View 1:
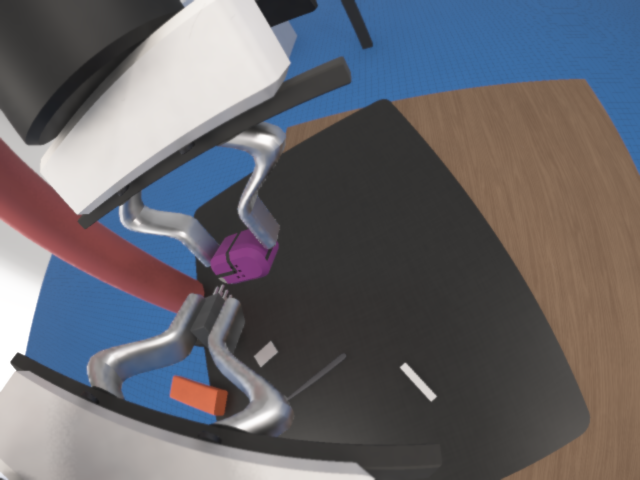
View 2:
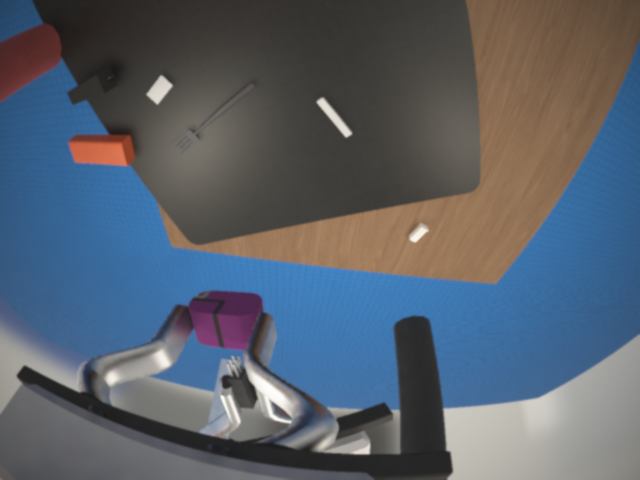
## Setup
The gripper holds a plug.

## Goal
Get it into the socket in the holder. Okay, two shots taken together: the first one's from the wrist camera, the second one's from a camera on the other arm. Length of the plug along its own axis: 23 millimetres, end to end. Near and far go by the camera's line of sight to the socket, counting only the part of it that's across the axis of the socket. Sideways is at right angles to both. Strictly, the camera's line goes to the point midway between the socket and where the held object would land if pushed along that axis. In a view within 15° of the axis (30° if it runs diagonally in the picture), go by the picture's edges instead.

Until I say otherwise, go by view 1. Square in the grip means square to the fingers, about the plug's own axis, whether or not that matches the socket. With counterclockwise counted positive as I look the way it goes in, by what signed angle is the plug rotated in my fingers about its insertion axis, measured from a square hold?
26°
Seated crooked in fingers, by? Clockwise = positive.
-26°
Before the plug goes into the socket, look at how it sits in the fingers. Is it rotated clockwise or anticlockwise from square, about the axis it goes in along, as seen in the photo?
It's rotated anticlockwise from square.
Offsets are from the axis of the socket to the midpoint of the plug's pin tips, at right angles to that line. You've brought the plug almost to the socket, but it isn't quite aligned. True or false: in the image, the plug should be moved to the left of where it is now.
False
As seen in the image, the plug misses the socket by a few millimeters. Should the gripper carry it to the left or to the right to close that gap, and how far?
To the right, 1.0 mm
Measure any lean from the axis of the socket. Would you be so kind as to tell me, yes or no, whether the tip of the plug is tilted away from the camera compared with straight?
Yes
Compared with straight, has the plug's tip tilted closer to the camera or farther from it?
Farther from the camera.
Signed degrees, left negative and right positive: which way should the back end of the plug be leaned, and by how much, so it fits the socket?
-3°
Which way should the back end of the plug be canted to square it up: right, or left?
It should be canted left.
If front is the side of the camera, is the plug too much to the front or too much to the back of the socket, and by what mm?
Too much to the back, 1.3 mm.
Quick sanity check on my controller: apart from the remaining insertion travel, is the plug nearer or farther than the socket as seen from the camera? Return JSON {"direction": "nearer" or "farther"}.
{"direction": "farther"}
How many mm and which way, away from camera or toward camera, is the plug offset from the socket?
1.3 mm away from the camera.
